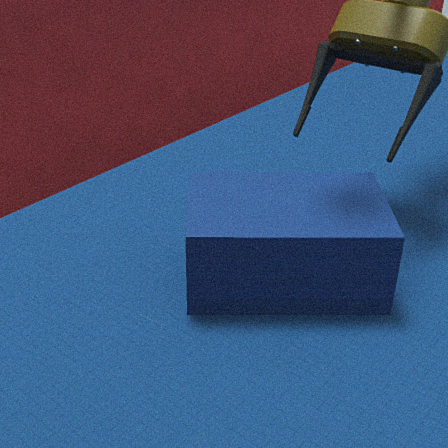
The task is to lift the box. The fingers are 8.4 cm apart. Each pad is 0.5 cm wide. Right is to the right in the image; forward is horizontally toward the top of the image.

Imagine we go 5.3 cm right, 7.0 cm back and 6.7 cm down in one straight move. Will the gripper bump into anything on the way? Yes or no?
Yes
